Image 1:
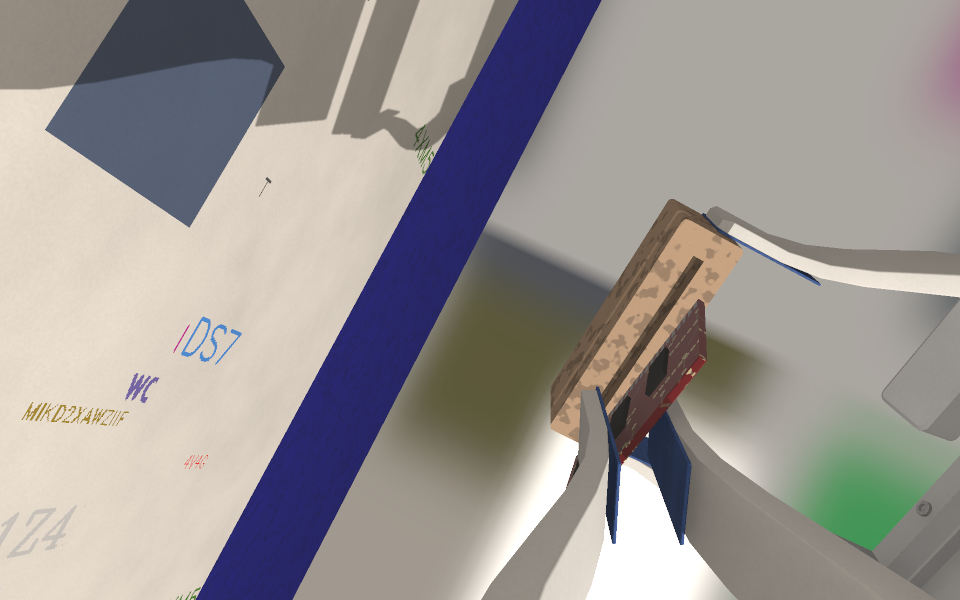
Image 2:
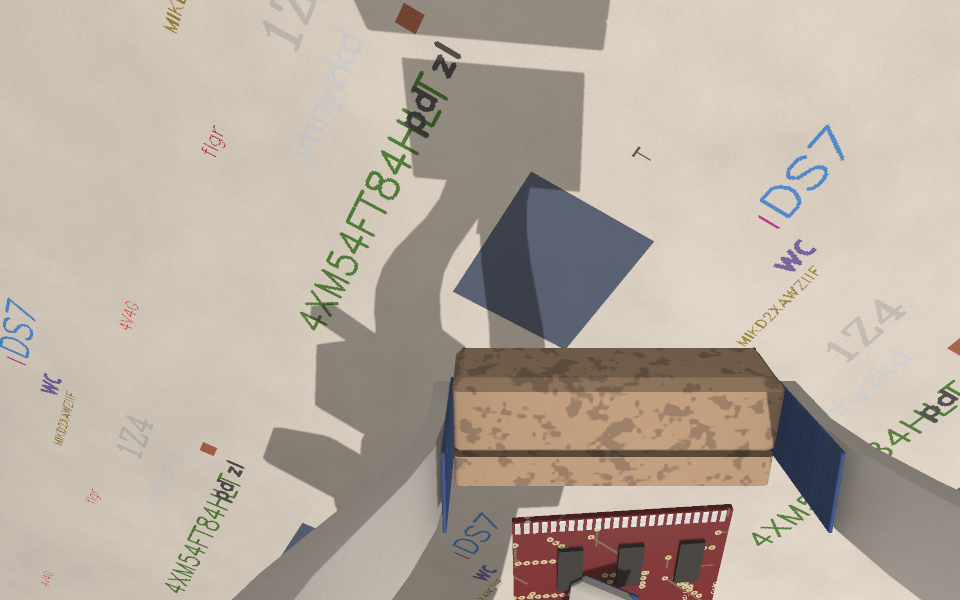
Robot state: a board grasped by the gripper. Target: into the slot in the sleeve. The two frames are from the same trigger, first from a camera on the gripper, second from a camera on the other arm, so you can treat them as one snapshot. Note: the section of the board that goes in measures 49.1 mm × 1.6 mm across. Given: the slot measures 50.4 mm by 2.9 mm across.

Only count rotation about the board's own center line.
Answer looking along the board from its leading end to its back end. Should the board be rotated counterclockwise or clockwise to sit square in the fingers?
clockwise
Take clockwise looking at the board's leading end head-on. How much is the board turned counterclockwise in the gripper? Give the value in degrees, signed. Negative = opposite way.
31
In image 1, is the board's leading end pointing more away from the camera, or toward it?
away
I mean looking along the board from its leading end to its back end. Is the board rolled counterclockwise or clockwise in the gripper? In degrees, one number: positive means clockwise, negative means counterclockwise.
-31
